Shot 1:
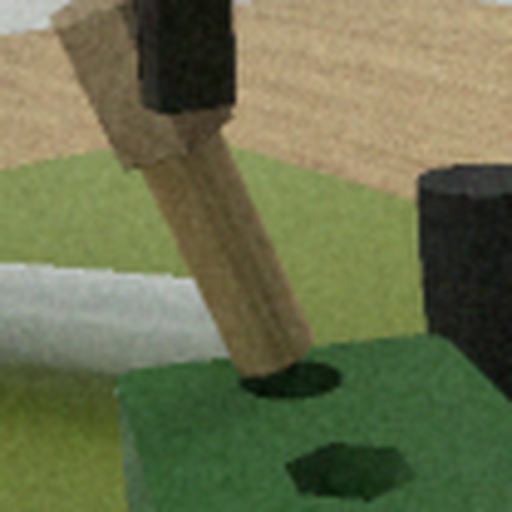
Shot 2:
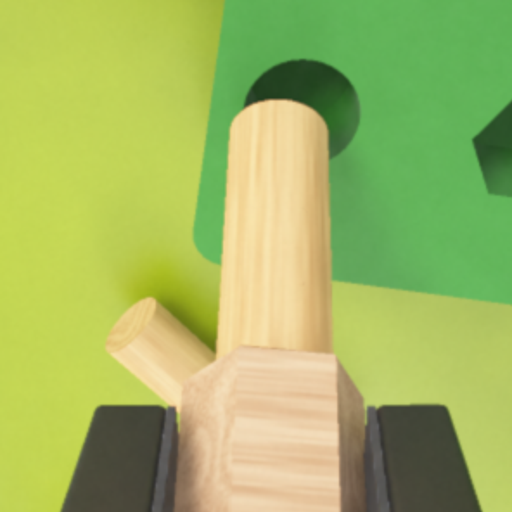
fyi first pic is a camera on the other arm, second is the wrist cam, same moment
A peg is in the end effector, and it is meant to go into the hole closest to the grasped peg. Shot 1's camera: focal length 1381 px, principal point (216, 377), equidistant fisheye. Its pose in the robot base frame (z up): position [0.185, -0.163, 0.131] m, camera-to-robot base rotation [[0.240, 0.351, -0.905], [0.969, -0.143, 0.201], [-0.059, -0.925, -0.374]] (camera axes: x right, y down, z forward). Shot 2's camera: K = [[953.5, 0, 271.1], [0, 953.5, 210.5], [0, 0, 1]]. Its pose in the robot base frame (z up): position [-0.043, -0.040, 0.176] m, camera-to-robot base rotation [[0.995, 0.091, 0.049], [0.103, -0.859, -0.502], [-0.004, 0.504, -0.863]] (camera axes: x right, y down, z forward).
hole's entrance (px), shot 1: (291, 379)
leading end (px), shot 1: (274, 350)
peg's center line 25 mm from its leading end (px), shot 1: (218, 230)
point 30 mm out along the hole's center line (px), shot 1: (284, 213)
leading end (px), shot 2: (278, 134)
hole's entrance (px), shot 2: (301, 114)
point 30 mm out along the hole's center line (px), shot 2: (307, 210)
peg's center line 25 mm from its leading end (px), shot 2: (276, 268)
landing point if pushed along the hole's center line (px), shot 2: (278, 122)
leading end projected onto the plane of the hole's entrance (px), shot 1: (275, 374)
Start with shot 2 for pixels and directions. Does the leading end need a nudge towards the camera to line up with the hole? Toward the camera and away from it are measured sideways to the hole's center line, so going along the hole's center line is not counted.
yes
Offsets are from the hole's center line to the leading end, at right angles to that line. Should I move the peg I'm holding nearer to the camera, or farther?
I should move it nearer.
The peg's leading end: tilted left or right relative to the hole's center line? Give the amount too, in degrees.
right, 2 deg
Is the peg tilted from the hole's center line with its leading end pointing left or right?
right
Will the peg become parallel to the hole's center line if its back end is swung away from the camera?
no
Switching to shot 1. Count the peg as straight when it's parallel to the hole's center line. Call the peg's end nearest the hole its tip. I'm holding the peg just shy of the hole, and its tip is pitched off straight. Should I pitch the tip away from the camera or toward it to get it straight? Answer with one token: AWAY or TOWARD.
TOWARD
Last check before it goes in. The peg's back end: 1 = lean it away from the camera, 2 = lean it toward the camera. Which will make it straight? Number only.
1
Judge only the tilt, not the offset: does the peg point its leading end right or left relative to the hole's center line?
right
